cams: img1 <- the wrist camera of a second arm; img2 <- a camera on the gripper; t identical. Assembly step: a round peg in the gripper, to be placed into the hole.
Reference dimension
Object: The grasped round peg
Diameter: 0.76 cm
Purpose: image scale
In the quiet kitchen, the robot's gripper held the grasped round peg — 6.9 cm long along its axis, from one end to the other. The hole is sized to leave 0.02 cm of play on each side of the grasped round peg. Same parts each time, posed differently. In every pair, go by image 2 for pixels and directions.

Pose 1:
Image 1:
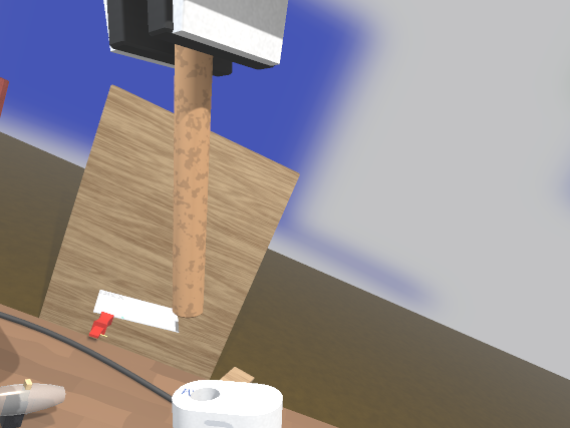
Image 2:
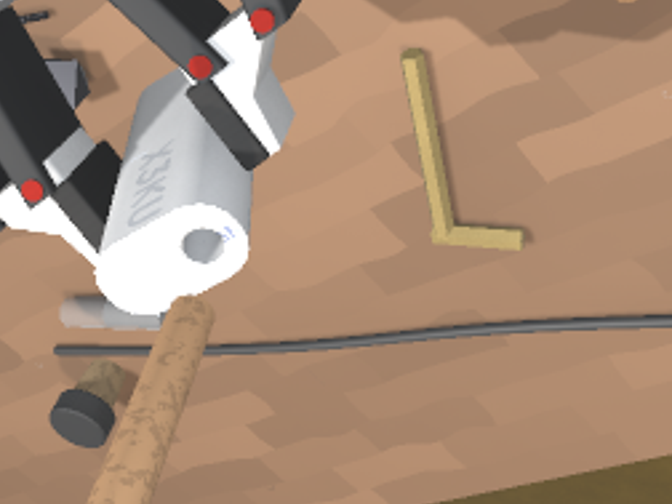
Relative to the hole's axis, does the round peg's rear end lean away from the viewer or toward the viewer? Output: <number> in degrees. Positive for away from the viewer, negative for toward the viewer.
-2
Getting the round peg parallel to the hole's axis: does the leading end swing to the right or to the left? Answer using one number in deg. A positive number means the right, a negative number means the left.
-9
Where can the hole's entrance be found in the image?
(203, 247)

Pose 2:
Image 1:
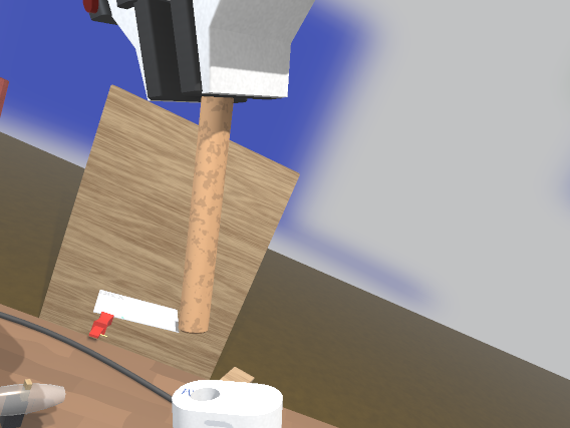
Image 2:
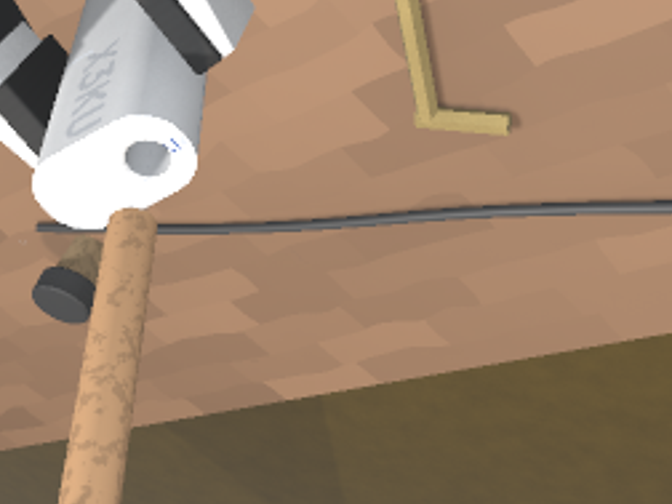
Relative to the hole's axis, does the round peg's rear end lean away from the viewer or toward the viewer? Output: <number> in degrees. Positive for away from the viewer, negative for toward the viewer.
8
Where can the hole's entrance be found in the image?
(148, 160)

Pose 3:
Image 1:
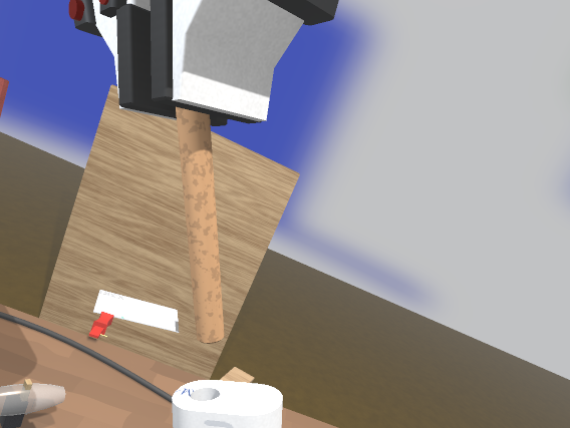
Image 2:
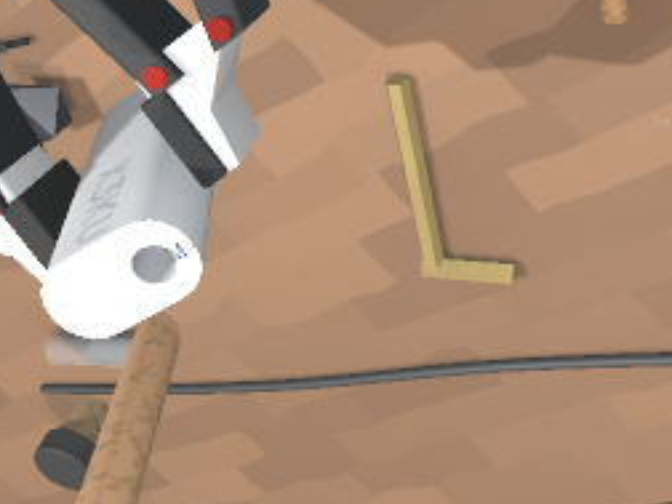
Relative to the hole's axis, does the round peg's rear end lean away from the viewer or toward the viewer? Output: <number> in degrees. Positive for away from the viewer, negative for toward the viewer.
-5
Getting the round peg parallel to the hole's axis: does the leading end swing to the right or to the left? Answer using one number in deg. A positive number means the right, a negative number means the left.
-3
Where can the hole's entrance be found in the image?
(154, 266)

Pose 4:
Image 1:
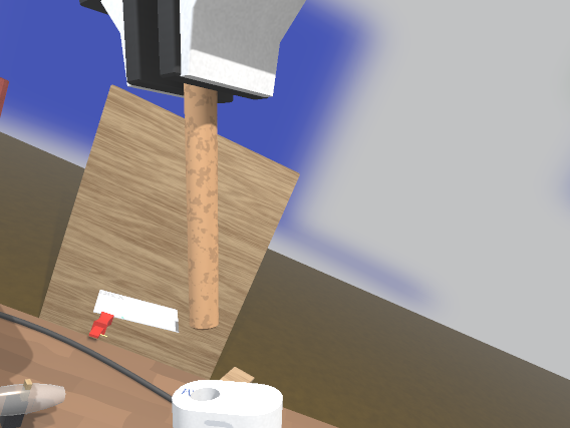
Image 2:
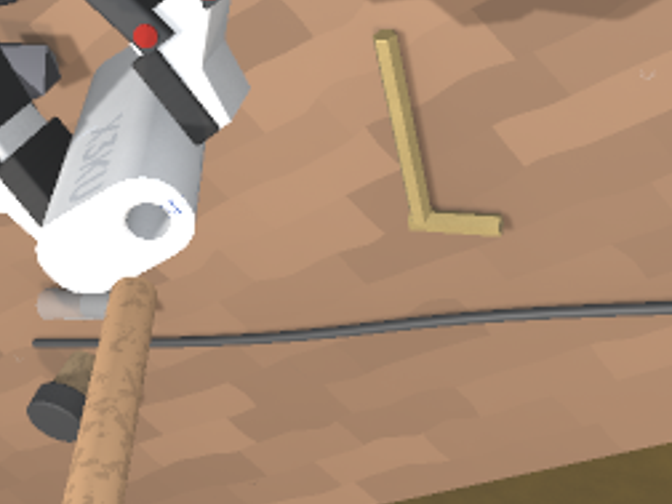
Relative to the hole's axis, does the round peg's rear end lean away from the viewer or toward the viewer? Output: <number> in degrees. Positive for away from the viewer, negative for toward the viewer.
0
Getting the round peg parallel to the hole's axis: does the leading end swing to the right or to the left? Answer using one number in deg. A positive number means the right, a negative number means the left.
0
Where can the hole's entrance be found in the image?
(148, 223)

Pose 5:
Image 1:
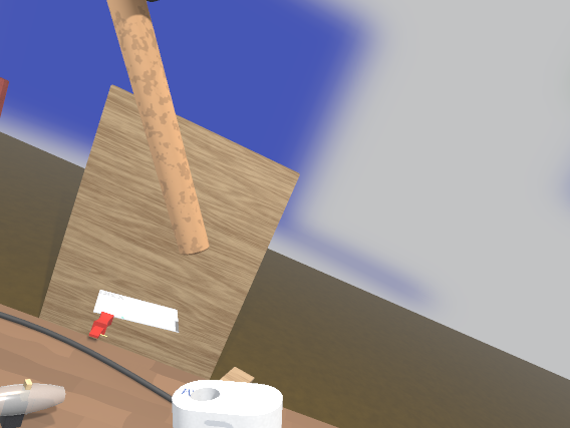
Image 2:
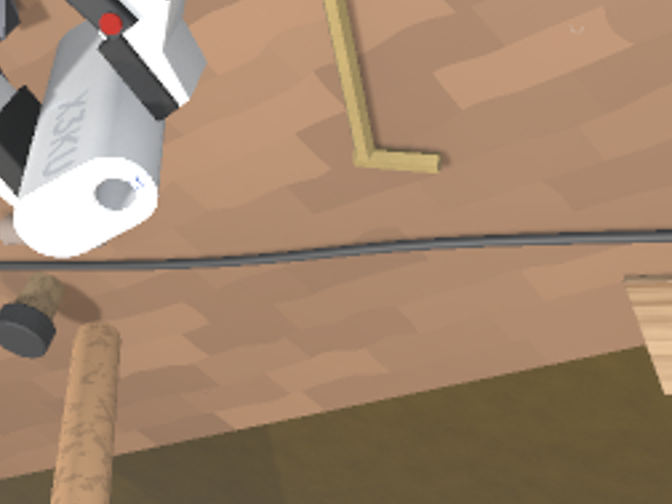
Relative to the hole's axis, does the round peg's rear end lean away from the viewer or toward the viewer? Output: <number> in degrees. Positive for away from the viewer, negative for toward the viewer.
-14
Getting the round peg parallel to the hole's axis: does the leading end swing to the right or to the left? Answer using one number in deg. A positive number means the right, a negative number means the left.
1
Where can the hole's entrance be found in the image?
(115, 196)
